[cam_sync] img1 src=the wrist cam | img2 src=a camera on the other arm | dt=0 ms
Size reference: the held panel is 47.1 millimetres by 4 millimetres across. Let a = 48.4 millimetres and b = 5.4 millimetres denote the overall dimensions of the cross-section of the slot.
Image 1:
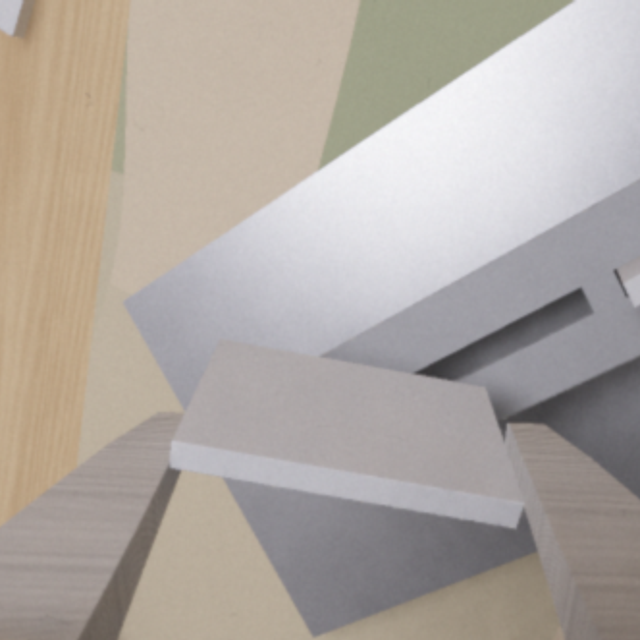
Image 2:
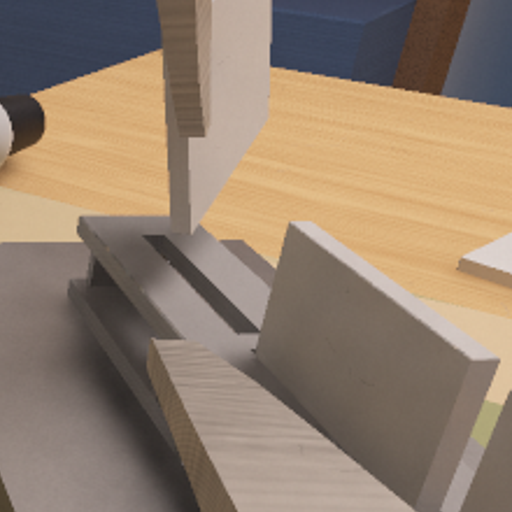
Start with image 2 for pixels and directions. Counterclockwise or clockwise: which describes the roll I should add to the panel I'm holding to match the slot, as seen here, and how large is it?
Counterclockwise, 42°.
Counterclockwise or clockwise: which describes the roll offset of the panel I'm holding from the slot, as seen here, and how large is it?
Clockwise, 42°.
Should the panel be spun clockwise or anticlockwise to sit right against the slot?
anticlockwise
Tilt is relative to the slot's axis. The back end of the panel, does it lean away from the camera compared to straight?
No
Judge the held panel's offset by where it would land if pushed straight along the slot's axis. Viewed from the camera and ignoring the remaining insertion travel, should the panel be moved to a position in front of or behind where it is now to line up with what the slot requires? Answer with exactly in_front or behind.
in_front
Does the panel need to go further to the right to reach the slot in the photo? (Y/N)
N
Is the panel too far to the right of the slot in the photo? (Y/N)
Y
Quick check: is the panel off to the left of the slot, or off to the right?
It's off to the right.
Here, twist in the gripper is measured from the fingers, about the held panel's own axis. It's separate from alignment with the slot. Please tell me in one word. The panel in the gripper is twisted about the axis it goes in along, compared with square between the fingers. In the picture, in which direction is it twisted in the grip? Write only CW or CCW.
CW
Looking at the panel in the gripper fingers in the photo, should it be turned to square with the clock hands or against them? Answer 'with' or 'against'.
against
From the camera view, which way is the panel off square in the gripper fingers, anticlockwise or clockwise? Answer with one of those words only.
clockwise
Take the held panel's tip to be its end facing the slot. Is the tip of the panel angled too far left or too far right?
Too far right
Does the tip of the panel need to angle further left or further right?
Further left
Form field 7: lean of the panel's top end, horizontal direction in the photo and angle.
Left, 11°
